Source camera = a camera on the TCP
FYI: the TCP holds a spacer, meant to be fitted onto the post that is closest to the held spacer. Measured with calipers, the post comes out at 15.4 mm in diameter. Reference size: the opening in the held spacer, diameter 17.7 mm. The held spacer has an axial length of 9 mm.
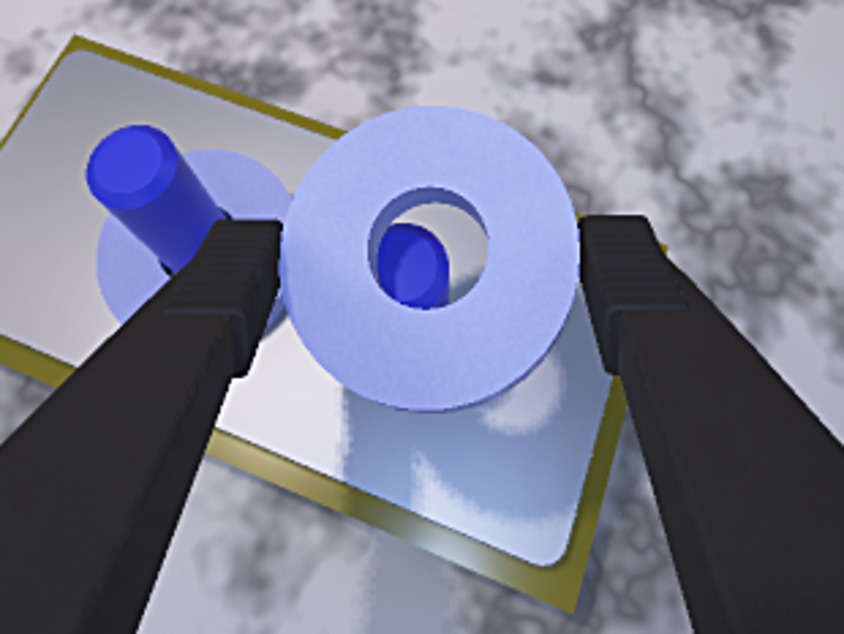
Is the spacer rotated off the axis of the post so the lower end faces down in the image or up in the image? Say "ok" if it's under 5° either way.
ok
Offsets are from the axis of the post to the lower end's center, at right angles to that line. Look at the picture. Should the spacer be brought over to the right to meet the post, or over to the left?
left
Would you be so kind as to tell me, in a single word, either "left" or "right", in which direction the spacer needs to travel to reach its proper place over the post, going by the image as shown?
left
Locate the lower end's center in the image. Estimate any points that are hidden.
(433, 259)
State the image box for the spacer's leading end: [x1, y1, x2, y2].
[294, 126, 576, 413]
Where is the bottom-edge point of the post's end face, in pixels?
(400, 301)
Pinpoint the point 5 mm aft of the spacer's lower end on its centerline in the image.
(430, 252)
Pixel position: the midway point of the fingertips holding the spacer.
(430, 245)
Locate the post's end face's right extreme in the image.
(436, 265)
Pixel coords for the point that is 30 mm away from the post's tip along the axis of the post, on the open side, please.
(390, 205)
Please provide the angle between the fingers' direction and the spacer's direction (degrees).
40
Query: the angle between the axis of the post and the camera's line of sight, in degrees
15
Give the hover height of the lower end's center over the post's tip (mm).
6.0
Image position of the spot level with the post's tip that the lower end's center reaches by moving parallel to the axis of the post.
(434, 269)
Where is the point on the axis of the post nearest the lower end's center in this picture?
(399, 255)
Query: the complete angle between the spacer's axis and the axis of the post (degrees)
6
